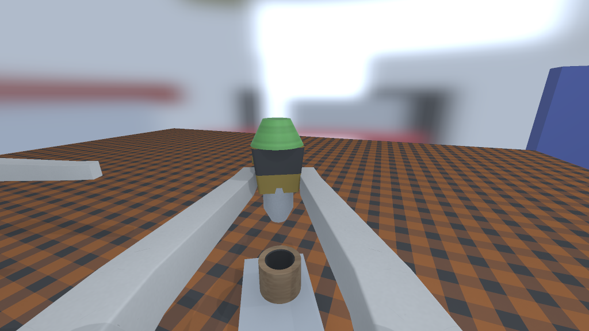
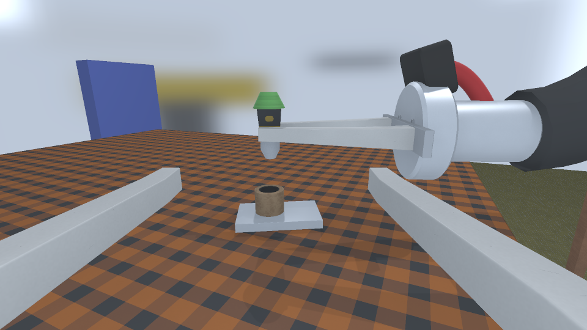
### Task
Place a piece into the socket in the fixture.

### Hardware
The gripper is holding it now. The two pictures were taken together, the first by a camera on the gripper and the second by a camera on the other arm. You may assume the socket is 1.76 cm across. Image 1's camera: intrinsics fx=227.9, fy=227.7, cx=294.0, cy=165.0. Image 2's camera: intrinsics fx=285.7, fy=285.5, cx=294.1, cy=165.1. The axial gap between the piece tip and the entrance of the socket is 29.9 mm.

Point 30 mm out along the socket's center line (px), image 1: (278,216)
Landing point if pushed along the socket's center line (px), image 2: (271,189)
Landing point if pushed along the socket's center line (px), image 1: (279,261)
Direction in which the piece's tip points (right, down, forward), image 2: [0.01, 0.96, 0.26]
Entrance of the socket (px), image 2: (269,189)
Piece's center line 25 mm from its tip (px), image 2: (269,130)
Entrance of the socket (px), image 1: (279,258)
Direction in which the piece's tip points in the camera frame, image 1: [0.00, 0.96, 0.29]
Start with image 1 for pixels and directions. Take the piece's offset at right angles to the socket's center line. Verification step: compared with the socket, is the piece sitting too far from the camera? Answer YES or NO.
NO
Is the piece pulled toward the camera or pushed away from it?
pulled
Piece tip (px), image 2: (270,157)
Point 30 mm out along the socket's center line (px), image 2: (268,157)
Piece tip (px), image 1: (278,218)
